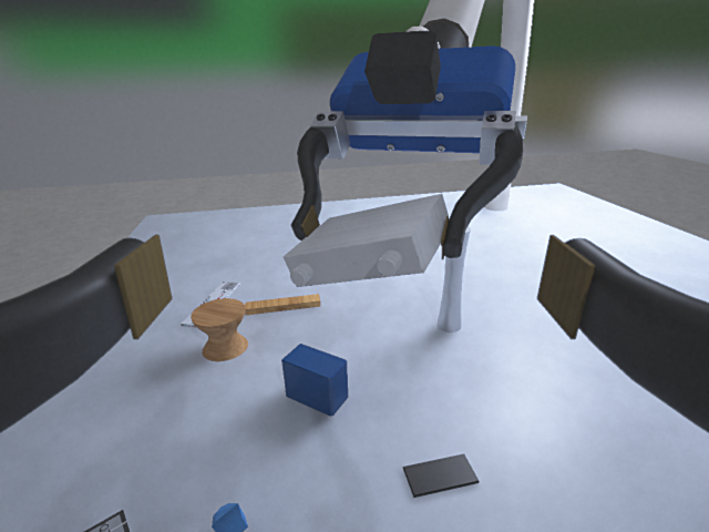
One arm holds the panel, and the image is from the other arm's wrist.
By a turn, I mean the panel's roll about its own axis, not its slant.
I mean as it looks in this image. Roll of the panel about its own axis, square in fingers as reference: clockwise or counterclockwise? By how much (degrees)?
Counterclockwise, 18°
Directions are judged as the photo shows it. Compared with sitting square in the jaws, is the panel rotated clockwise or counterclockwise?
Counterclockwise
